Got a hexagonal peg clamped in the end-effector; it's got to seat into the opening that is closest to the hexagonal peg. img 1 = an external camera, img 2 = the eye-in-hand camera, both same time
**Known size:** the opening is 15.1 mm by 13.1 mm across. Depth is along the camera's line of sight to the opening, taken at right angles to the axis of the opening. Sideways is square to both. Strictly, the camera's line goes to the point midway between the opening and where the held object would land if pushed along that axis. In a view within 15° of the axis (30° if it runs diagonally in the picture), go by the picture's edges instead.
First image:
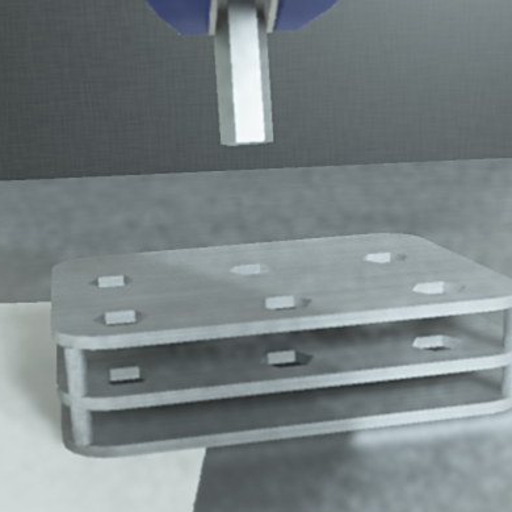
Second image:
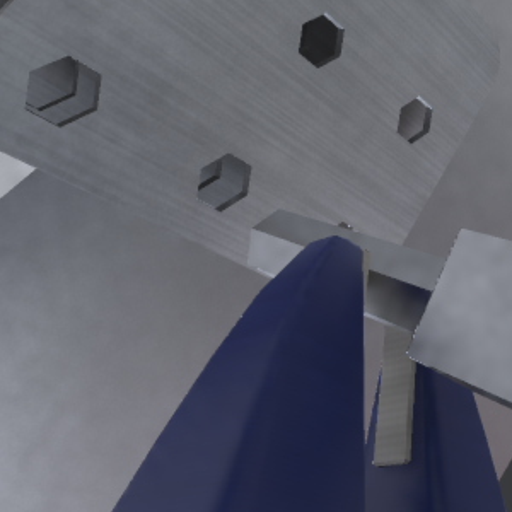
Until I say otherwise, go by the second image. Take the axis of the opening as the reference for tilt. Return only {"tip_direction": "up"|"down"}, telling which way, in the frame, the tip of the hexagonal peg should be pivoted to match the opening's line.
{"tip_direction": "up"}

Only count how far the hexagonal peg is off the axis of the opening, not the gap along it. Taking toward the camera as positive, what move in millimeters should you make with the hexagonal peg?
-8.8 mm

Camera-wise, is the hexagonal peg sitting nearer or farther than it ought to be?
nearer
